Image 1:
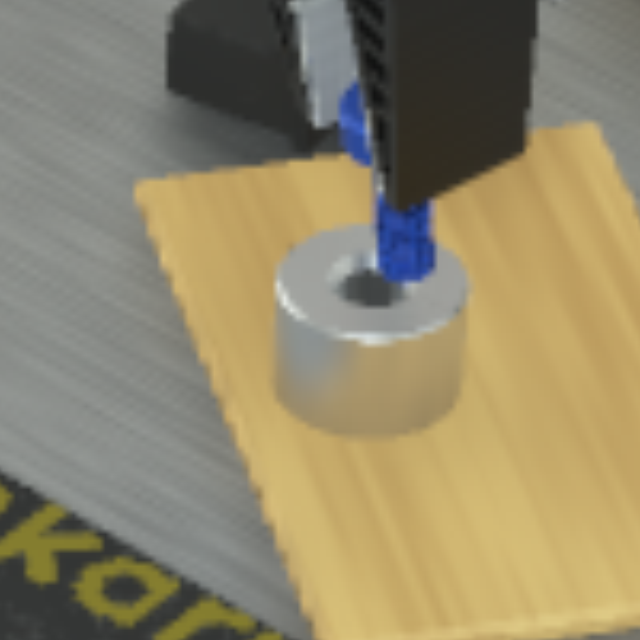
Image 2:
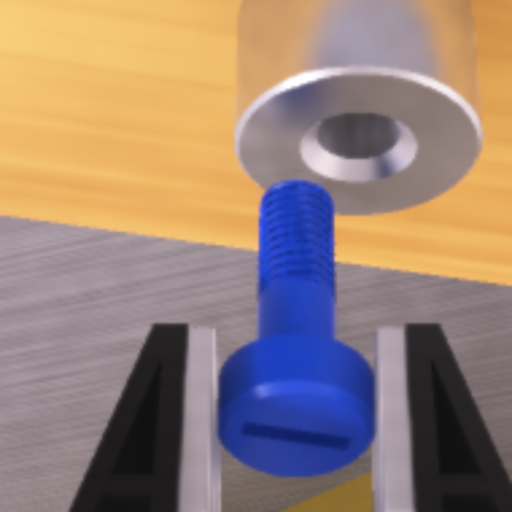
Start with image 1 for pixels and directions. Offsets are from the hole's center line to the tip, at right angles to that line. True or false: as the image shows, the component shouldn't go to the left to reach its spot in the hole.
False
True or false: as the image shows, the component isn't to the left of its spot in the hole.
True
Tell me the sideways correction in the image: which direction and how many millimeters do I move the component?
Left, 3.4 mm
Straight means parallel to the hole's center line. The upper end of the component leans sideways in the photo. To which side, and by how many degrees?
Left, 6°
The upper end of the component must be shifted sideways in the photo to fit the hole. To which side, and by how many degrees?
Right, 6°
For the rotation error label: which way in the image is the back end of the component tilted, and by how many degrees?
Left, 6°
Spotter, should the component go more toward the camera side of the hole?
No
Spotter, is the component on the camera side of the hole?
Yes
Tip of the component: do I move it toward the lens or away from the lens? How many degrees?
Toward the lens, 4°
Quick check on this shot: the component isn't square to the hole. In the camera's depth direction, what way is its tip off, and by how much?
Away from the camera, 4°
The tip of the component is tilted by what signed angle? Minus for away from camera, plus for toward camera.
-4°
